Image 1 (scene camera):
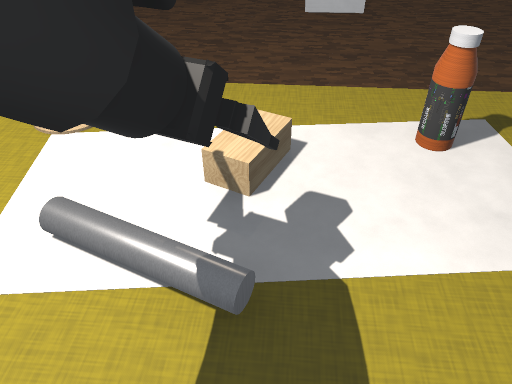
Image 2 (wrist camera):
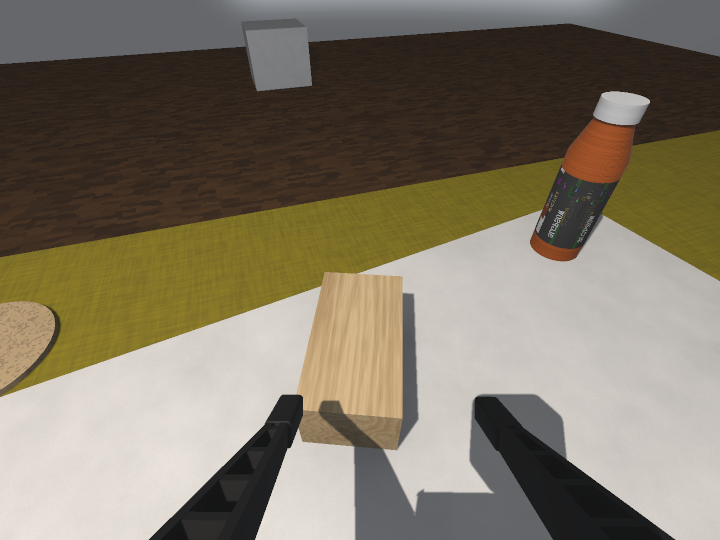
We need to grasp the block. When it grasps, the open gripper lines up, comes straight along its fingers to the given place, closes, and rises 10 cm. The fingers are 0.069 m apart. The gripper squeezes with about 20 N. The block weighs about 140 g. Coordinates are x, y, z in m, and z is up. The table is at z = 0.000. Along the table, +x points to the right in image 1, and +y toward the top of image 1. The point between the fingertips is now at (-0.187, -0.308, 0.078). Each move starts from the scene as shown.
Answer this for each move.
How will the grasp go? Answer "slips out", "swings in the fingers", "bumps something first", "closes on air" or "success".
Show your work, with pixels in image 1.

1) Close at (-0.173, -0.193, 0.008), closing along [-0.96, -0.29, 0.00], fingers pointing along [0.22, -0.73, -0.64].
Open fingertips: (223, 140) and (277, 131)
Their height above the table: 0.008 m
Way in: clear.
The fingers overlap it by 0.012 m from their tips.
They meet a corner or a slope.
That's too steep for friction to hold.
Answer: slips out

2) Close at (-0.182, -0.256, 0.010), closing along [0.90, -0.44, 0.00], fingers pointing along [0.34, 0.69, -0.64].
Open fingertips: (215, 156) and (271, 172)
Their height above the table: 0.010 m
Way in: clear.
The fingers overlap it by 0.049 m from their tips.
Width at the pads: 0.055 m
Once gripped, the pads press on it head-on.
Weight: about 140 g
Center of mass: (249, 149)
The pads can hold that.
Answer: success

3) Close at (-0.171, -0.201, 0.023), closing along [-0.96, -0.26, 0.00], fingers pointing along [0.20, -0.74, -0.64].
Open fingertips: (224, 132) and (280, 124)
Their height above the table: 0.023 m
Way in: clear.
The fingers overlap it by 0.022 m from their tips.
They meet a corner or a slope.
That's too steep for friction to hold.
Answer: slips out

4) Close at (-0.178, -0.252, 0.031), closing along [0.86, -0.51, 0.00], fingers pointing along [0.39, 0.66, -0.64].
Open fingertips: (219, 137) and (273, 154)
Their height above the table: 0.031 m
Way in: clear.
The fingers overlap it by 0.022 m from their tips.
Width at the pads: 0.056 m
Once gripped, the pads press on it head-on.
Weight: about 140 g
Center of mass: (249, 149)
The pads can hold that.
Answer: success

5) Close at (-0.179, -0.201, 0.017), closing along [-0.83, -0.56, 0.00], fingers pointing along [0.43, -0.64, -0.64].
Open fingertips: (220, 141) and (269, 125)
Their height above the table: 0.017 m
Way in: clear.
The fingers overlap it by 0.016 m from their tips.
They meet a corner or a slope.
That's too steep for friction to hold.
Answer: slips out
